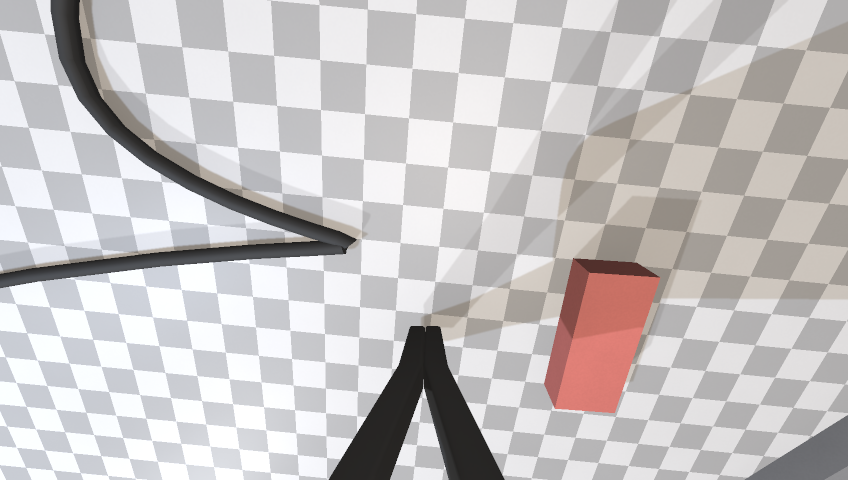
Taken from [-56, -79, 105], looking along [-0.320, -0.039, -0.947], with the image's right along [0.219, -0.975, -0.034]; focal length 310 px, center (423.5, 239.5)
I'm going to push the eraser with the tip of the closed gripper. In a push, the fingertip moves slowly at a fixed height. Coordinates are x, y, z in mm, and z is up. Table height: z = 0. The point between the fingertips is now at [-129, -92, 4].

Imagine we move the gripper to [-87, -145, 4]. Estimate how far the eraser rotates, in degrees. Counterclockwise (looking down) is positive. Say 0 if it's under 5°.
-24

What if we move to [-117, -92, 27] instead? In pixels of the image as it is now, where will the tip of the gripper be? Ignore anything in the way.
[431, 352]
